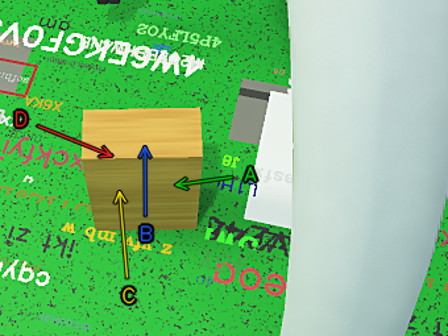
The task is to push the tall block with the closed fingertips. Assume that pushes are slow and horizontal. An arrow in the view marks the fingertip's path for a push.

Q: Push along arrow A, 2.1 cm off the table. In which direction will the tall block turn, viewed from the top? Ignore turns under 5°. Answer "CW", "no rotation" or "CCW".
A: no rotation
